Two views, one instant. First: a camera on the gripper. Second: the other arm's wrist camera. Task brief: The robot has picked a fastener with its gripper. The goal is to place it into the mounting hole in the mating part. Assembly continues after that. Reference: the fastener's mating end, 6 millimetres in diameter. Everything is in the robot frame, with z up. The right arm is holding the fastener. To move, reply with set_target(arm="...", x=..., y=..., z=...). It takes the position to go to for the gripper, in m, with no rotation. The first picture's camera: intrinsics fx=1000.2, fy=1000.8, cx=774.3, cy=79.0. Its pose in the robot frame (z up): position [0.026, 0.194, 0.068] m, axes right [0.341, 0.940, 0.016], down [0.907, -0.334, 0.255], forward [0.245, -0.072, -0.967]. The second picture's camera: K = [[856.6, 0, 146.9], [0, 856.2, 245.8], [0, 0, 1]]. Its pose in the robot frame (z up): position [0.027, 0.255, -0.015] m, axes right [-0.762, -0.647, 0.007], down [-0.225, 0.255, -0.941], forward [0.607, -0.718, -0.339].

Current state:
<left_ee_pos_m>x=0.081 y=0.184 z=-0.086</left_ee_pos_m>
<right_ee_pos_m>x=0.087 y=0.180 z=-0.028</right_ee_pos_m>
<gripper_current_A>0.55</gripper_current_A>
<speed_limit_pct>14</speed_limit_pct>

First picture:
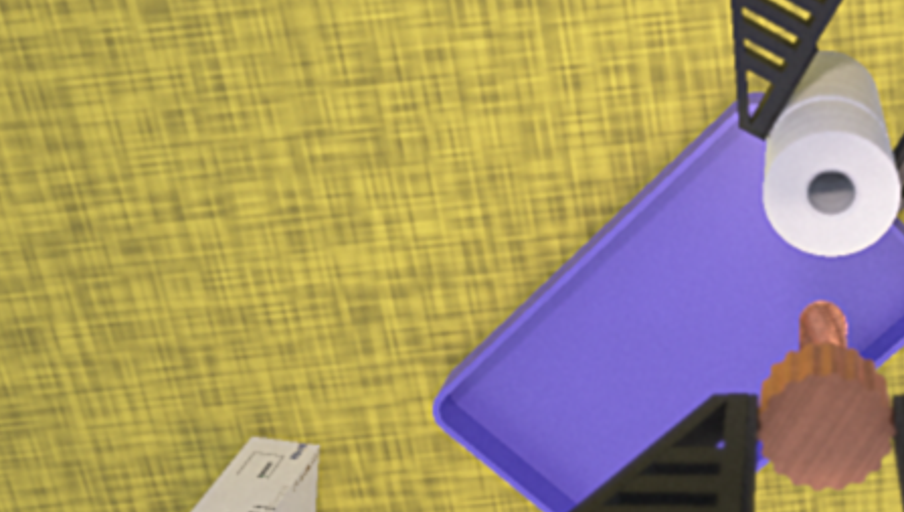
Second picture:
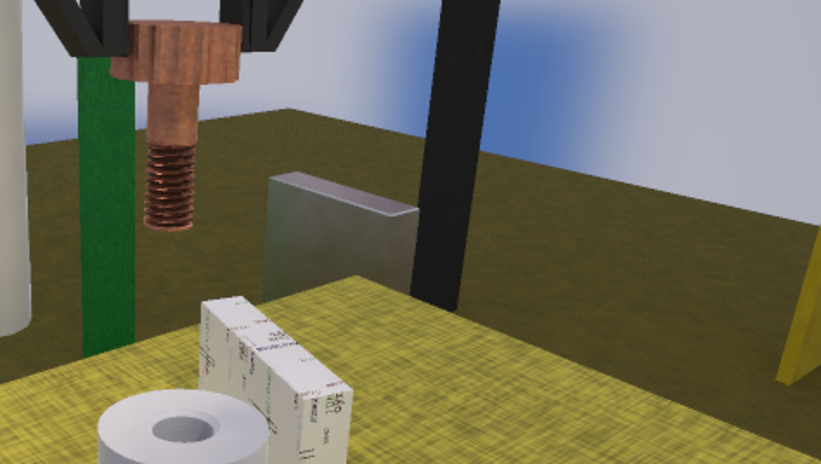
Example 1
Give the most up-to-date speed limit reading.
14%
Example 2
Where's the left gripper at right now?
x=0.081 y=0.184 z=-0.086
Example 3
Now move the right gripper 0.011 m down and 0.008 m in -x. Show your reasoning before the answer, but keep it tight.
Now at x=0.087 y=0.180 z=-0.028
Move by x=-0.008 y=0.000 z=-0.011
x: 0.087 - 0.008 = 0.079
y: 0.180 + 0.000 = 0.180
z: -0.028 - 0.011 = -0.039
So: set_target(arm="right", x=0.079, y=0.180, z=-0.039)
